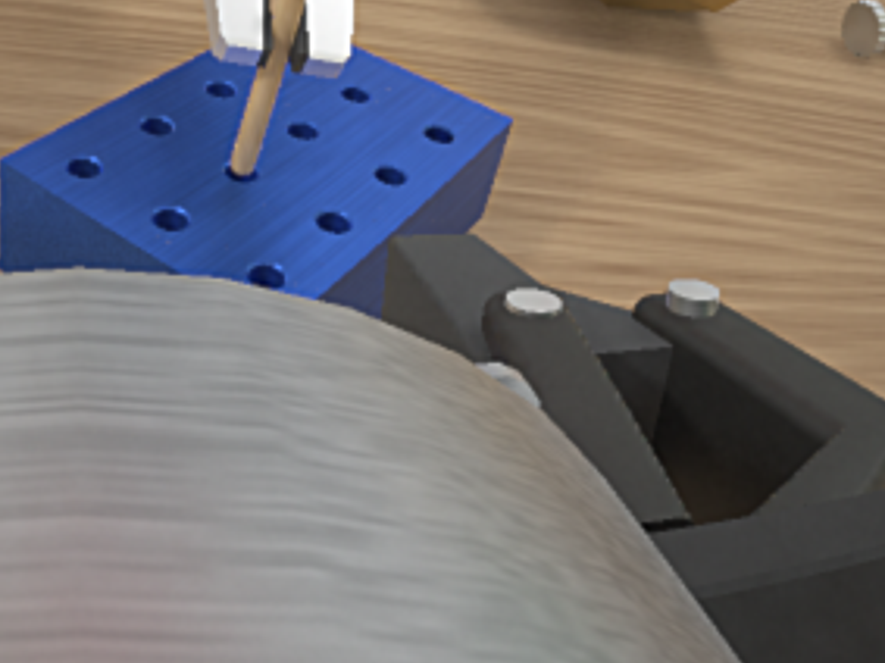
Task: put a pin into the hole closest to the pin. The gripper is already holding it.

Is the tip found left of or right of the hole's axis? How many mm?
0.3 mm left
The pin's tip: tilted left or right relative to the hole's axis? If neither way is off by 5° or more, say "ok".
left
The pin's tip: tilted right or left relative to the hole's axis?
left
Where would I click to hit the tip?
(239, 172)
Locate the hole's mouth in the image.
(241, 171)
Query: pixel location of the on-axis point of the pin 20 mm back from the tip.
(269, 74)
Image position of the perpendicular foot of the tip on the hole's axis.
(242, 165)
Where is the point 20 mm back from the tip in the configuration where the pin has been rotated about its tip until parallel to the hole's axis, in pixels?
(256, 73)
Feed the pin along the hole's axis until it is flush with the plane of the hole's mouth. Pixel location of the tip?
(238, 177)
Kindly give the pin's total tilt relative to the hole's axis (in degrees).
6
